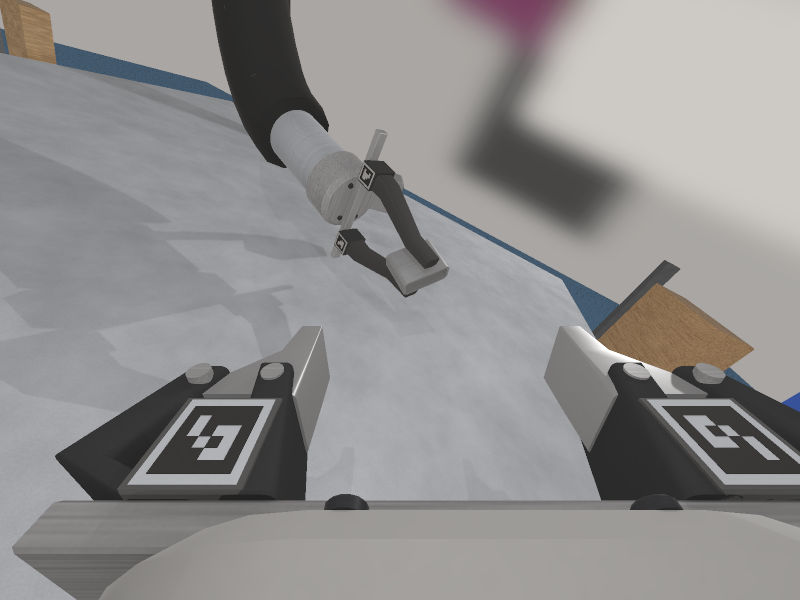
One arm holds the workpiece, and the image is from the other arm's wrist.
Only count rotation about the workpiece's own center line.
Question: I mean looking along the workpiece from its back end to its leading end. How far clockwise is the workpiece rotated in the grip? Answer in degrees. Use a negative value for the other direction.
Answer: 27
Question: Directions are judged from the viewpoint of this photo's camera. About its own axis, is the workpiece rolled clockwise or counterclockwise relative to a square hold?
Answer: Counterclockwise
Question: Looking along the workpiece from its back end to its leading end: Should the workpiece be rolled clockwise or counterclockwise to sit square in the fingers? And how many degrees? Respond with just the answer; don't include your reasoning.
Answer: Counterclockwise, 27 degrees
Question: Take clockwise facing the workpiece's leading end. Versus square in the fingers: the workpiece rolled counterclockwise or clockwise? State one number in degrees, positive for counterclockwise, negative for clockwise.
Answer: 27
